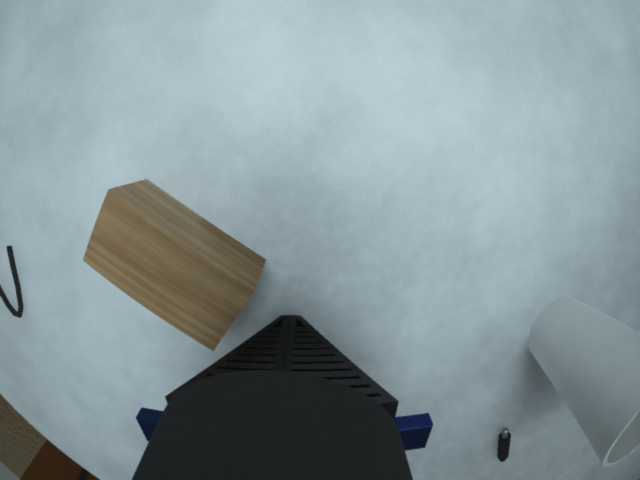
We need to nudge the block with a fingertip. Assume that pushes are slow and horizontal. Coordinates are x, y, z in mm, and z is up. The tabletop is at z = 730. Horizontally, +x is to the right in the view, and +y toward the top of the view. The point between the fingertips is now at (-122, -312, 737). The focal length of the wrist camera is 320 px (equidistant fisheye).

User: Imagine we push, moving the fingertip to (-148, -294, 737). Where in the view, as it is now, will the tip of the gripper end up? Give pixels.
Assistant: (234, 287)

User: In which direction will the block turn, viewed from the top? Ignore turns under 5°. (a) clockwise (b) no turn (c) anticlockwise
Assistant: b
